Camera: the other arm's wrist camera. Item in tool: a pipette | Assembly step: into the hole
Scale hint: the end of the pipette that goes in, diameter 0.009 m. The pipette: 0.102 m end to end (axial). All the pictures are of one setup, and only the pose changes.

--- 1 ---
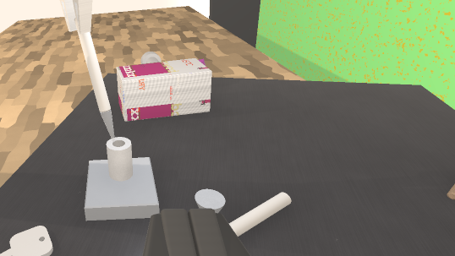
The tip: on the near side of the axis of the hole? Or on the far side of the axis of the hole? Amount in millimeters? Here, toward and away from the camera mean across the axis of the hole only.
0 mm
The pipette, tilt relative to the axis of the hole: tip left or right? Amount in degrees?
11 deg right
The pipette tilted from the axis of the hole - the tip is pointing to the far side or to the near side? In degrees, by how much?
17 deg to the near side
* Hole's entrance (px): (118, 143)
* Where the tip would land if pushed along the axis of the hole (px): (114, 143)

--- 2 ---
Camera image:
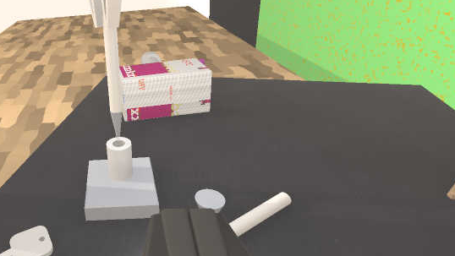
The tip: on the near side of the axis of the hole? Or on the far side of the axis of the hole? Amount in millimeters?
0 mm
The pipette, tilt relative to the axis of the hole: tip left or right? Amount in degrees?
0 deg
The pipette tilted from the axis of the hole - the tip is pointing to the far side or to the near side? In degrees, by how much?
0 deg
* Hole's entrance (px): (118, 143)
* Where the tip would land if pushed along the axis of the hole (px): (118, 143)
